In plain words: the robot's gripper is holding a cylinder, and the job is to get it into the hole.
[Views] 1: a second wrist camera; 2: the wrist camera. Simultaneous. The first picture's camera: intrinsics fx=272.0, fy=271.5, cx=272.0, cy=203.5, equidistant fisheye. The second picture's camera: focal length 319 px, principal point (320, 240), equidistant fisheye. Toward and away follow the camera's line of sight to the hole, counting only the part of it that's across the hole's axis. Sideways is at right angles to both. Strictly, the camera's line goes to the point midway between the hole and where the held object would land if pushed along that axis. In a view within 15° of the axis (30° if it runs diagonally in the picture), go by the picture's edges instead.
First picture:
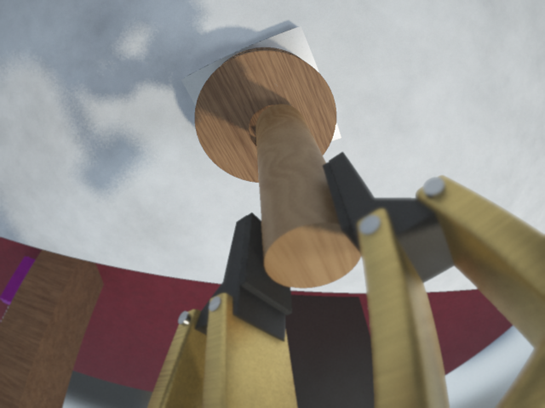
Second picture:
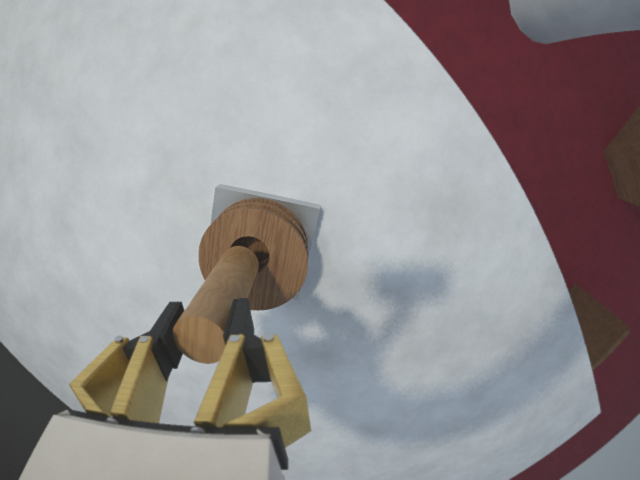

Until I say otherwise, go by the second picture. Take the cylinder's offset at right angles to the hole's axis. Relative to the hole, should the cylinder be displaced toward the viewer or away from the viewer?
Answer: Toward the viewer

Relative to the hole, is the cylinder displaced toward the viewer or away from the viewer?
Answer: Away from the viewer

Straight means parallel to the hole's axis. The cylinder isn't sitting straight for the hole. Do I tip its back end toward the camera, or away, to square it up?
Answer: Away

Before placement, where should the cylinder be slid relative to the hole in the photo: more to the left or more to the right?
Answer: It should be slid more to the right.
